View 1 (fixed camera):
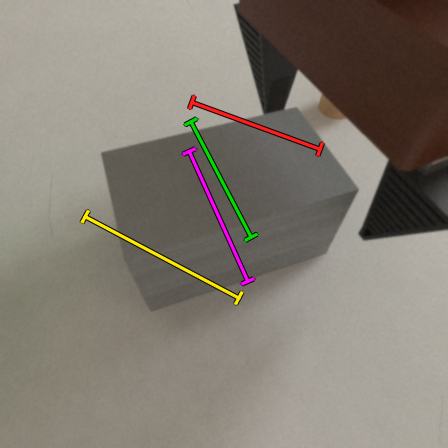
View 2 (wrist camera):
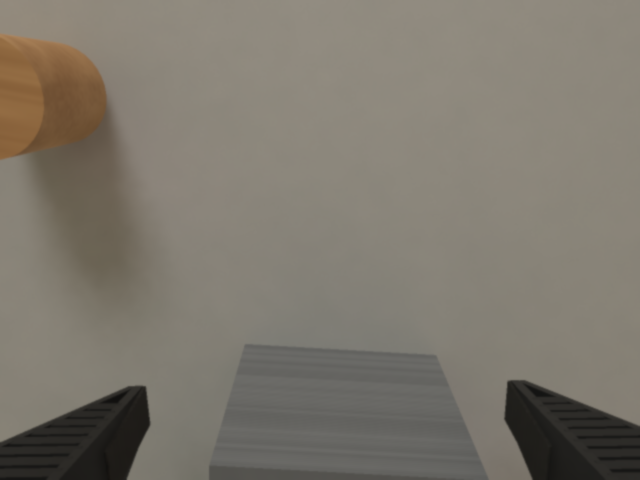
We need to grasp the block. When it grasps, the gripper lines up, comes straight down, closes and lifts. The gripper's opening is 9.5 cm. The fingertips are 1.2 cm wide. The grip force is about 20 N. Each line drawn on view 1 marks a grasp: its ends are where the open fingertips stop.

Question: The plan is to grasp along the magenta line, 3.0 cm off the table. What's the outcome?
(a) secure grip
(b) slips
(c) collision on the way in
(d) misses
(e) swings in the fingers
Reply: a
